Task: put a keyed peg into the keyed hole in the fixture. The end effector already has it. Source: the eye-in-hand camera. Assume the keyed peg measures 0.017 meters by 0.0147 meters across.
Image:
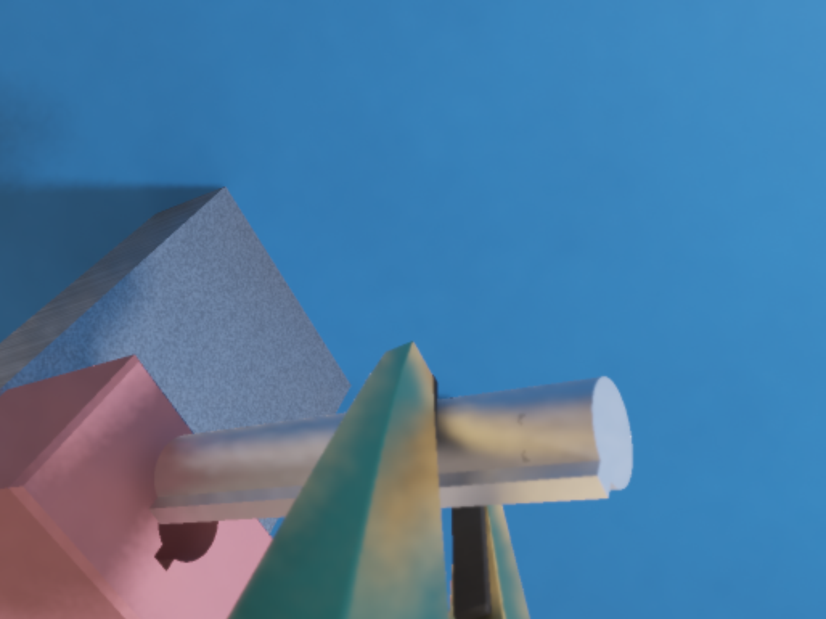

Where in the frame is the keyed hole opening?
[189, 519]
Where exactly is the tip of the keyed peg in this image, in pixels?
[186, 475]
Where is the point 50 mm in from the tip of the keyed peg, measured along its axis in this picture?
[407, 452]
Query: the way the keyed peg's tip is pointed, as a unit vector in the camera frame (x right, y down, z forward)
[-0.84, 0.23, 0.49]
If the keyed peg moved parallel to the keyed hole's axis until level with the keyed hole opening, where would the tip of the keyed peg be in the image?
[173, 477]
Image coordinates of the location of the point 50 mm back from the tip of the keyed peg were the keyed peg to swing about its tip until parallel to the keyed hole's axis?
[410, 438]
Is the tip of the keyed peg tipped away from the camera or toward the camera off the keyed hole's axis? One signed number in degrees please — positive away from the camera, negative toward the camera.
+1
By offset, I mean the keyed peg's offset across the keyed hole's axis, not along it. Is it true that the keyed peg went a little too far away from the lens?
No
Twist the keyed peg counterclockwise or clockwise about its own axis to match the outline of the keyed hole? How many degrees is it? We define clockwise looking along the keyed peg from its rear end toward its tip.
counterclockwise, 1°
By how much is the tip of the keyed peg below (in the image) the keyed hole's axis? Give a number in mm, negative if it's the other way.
-8.0
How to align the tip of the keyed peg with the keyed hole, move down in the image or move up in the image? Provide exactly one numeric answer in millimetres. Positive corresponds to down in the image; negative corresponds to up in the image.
+8.0
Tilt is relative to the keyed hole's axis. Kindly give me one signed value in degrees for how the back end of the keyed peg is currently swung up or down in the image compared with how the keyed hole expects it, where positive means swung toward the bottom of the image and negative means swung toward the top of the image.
+2°
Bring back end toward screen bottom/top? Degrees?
Toward screen top, 2°
